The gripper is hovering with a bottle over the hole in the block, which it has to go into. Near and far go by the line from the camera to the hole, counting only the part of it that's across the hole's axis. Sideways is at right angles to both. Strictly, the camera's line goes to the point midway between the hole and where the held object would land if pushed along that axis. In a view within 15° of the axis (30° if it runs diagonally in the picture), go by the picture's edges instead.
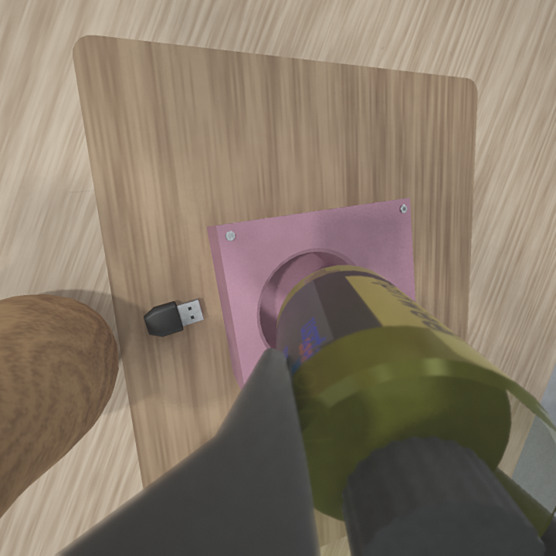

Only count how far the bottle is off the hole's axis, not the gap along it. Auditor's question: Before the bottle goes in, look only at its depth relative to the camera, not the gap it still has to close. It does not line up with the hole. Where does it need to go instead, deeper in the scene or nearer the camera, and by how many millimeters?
Deeper in the scene, 1.9 mm
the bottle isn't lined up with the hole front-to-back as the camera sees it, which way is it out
forward, toward the camera
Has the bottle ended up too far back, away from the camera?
No
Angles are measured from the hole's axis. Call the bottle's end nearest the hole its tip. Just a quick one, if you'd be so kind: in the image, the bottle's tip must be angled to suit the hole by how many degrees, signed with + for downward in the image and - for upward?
+15°
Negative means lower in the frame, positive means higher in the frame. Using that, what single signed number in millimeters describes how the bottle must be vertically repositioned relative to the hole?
+1.5 mm
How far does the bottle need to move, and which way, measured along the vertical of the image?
1.5 mm toward the top
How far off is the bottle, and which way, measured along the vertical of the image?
1.5 mm toward the bottom
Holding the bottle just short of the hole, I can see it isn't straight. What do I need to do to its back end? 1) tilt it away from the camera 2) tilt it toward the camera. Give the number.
1
